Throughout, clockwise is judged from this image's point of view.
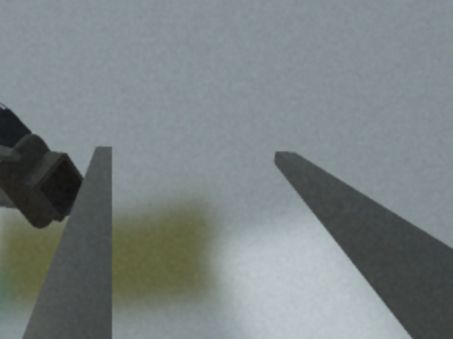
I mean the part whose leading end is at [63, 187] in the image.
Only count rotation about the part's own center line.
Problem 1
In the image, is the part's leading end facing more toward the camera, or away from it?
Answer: Toward
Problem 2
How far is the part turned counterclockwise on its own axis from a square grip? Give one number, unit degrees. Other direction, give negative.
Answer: -11
